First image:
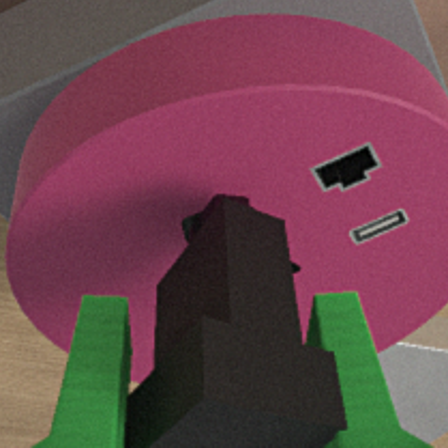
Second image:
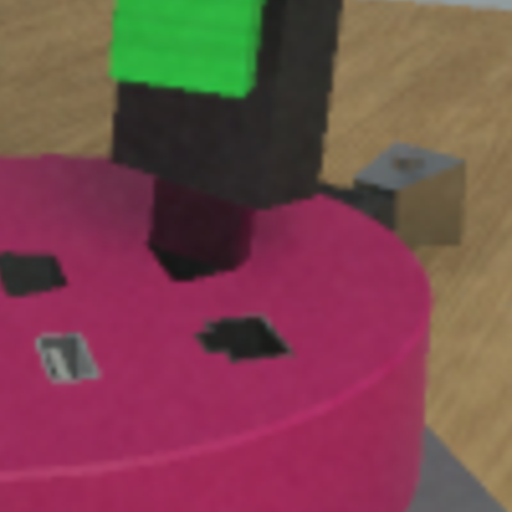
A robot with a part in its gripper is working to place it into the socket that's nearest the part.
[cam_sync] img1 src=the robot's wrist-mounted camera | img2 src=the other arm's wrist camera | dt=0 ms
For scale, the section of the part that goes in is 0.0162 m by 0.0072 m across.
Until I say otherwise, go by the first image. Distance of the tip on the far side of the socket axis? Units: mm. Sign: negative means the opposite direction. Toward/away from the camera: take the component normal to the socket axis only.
-2
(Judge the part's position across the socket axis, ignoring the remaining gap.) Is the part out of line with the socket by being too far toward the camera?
Yes
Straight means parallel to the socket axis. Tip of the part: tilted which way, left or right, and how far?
3° to the right
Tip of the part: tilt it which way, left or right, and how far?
3° to the left
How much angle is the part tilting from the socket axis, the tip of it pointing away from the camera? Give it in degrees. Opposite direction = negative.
5
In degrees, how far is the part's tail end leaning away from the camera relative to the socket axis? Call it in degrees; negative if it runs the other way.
-5
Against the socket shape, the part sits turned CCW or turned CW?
CCW
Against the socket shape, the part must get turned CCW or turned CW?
CW
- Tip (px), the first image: [216, 216]
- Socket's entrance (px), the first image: [217, 220]
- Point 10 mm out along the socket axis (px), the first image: [222, 256]
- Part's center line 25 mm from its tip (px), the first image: [220, 306]
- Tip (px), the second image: [203, 254]
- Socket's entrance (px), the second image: [188, 258]
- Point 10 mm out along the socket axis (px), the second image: [187, 192]
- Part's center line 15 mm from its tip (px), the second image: [214, 154]
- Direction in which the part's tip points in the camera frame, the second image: [-0.12, 0.97, 0.23]
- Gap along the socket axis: 1 mm
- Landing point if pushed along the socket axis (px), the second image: [203, 258]
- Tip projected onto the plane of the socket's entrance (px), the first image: [216, 213]
